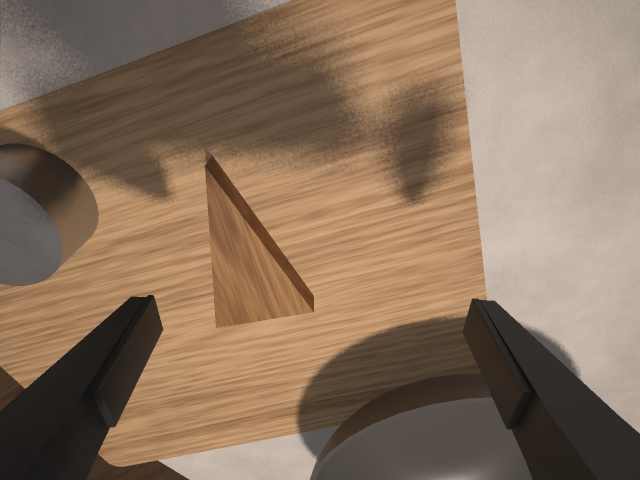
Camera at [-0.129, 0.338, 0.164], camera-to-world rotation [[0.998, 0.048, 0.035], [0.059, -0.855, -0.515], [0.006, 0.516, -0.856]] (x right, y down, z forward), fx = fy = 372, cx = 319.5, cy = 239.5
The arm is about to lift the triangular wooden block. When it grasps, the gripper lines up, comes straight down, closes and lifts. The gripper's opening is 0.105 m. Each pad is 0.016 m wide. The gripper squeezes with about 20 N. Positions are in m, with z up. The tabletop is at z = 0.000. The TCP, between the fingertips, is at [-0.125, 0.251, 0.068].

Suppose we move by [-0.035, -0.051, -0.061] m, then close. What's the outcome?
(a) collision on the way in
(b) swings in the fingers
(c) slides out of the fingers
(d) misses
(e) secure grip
e
